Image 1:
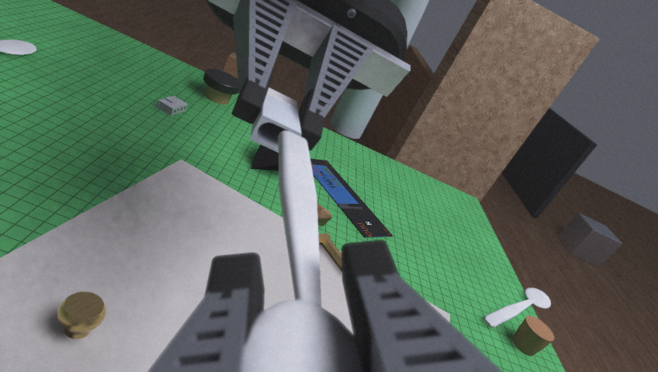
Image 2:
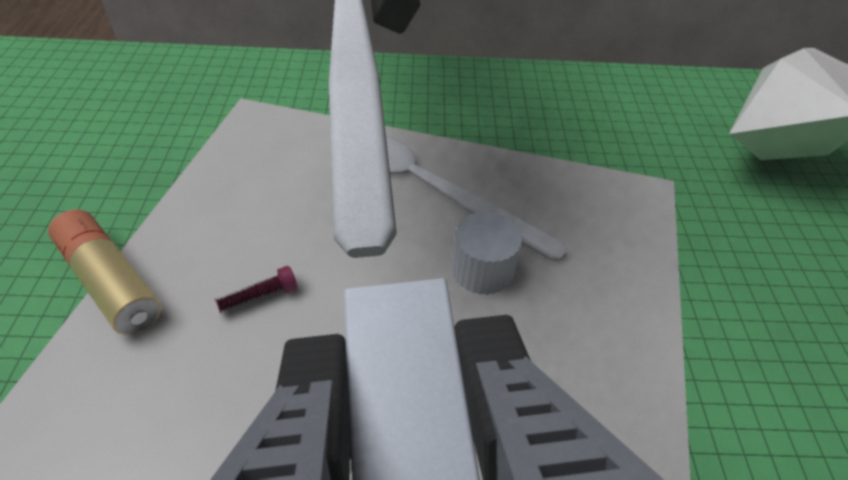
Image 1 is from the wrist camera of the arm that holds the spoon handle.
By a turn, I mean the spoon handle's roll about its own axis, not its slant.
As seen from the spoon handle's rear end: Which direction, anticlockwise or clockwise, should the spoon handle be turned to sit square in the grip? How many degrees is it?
Anticlockwise, 30 deg
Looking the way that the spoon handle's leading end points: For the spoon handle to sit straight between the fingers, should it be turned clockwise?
No
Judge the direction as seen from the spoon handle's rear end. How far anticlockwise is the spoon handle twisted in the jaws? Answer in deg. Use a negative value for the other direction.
-30
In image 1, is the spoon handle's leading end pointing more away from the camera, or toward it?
Away
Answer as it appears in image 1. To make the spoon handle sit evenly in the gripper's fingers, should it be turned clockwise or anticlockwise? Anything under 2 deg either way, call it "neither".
Anticlockwise
